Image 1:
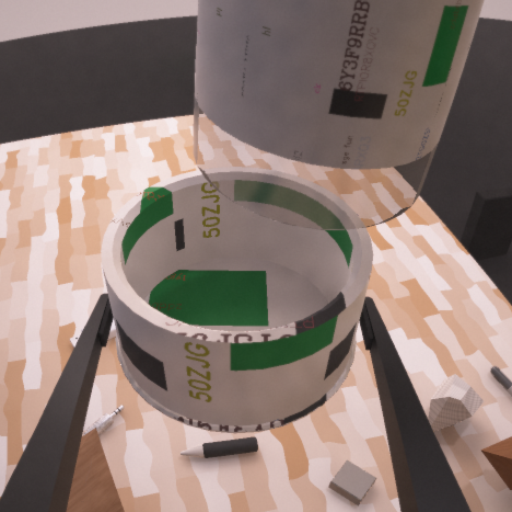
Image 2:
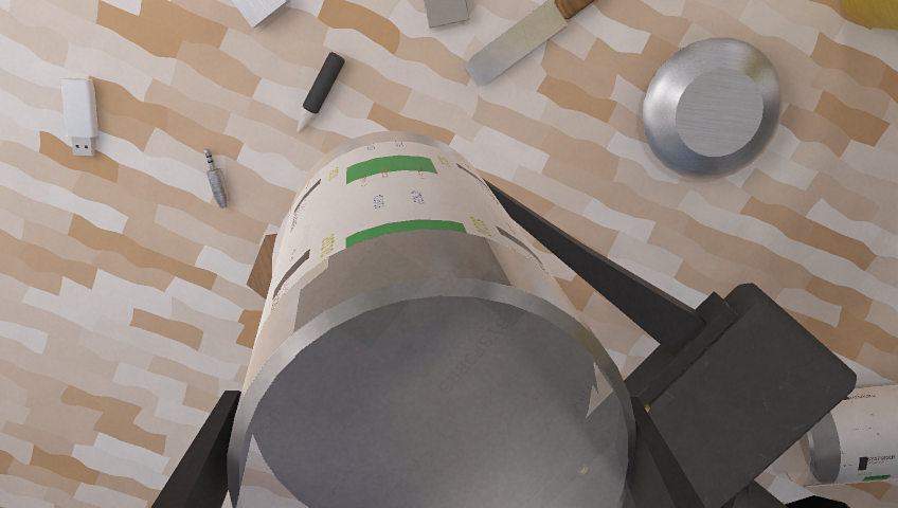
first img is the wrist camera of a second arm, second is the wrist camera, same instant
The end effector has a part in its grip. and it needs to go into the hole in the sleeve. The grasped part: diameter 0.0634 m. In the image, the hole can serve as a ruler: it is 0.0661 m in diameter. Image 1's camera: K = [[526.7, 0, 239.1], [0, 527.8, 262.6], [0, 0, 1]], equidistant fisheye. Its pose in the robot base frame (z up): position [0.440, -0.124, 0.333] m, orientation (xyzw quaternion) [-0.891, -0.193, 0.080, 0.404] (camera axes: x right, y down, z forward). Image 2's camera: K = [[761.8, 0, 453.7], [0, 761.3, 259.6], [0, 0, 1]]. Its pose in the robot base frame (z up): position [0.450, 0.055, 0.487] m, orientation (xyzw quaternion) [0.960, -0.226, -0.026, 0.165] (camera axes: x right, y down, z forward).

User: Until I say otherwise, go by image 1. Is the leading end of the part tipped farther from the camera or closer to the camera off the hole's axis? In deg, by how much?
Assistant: 4° farther

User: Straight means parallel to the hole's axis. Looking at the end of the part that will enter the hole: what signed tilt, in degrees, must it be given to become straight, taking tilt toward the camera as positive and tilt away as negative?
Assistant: 4°

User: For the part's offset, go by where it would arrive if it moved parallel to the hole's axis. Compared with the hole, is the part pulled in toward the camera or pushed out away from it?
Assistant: Pushed out

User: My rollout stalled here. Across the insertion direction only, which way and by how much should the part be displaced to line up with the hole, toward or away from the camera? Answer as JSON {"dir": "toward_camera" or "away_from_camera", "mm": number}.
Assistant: {"dir": "toward_camera", "mm": 11.4}

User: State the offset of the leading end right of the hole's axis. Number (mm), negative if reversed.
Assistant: 18.4

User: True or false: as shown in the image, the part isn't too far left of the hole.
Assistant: True

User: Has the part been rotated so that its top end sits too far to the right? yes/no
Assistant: yes

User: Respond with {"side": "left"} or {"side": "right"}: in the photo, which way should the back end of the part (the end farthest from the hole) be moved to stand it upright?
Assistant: {"side": "left"}
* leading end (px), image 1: (308, 156)
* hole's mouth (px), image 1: (237, 237)
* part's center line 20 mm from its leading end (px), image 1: (321, 92)
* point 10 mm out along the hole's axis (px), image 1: (237, 208)
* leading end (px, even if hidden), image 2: (393, 232)
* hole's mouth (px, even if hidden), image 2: (384, 273)
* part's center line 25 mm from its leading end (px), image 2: (398, 258)
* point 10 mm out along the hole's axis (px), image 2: (382, 284)
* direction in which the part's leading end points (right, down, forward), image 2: [-0.13, -0.33, 0.94]
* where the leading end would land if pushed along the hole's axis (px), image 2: (396, 214)
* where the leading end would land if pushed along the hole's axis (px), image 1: (302, 217)
